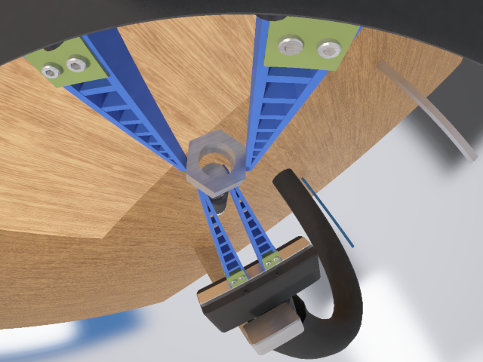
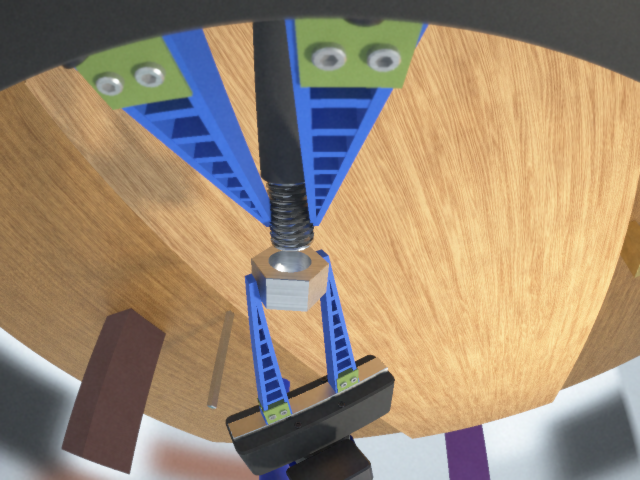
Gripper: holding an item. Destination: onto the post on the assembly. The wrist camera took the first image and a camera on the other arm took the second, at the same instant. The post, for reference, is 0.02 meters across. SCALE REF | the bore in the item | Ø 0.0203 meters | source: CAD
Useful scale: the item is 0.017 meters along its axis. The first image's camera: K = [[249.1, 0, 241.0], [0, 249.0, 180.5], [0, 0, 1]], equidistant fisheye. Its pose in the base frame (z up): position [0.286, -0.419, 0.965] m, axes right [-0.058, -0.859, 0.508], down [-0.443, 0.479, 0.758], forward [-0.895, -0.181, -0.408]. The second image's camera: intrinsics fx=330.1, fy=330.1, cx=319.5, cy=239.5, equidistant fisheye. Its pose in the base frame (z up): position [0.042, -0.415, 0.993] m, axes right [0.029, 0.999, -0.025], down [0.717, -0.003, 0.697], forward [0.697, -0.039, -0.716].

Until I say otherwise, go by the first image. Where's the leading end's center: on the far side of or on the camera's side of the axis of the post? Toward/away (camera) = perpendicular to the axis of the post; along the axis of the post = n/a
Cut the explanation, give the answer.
Far side
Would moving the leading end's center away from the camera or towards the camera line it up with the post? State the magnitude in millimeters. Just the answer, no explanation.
Towards, 2.0 mm
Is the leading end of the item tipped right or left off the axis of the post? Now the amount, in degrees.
Left, 6°
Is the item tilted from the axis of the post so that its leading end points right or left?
Left
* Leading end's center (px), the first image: [214, 168]
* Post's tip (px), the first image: [213, 176]
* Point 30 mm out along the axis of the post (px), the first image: [211, 162]
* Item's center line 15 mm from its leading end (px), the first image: [216, 160]
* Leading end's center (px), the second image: [289, 260]
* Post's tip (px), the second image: [292, 241]
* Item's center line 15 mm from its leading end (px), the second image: [289, 286]
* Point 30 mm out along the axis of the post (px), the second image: [295, 293]
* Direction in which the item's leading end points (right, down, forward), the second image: [0.08, -0.89, -0.45]
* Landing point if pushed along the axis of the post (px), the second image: [288, 239]
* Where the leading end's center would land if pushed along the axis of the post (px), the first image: [214, 173]
